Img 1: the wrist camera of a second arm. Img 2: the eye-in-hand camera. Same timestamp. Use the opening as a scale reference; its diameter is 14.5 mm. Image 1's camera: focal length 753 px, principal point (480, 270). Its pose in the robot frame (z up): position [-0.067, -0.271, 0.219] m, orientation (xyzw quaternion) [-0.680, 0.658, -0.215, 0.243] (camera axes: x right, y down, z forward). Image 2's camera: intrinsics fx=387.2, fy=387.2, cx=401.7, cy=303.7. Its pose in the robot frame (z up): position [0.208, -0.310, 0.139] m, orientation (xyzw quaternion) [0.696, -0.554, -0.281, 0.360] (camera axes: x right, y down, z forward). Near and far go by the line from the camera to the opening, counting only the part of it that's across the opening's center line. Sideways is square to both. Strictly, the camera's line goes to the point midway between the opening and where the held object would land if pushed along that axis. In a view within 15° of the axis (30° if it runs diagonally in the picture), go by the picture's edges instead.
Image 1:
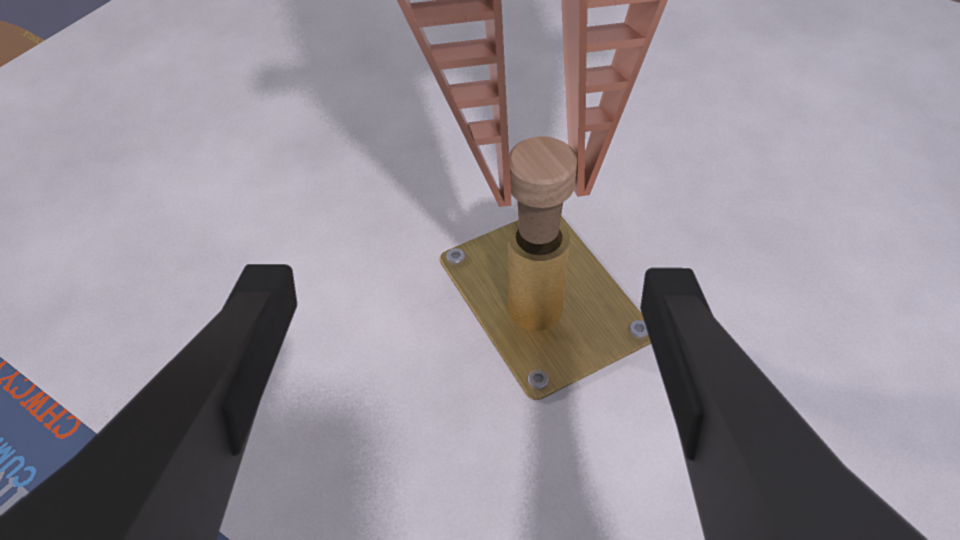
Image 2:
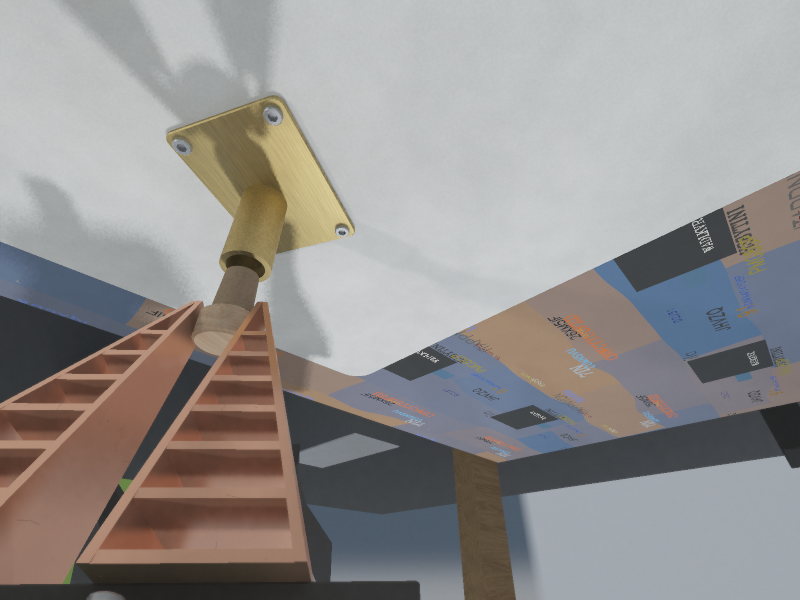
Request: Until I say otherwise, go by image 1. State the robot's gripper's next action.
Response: It's lined up and straight, so guide it straight in.
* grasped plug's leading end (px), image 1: (538, 228)
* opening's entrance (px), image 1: (539, 237)
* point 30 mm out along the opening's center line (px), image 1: (542, 167)
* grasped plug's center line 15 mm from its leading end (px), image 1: (540, 194)
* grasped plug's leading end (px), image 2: (242, 276)
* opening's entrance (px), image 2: (245, 267)
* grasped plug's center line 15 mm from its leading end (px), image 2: (232, 308)
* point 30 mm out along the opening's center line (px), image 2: (225, 334)
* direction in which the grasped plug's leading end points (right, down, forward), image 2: [-0.01, -0.81, 0.58]
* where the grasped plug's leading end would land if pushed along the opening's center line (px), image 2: (245, 267)
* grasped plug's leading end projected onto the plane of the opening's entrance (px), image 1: (538, 237)
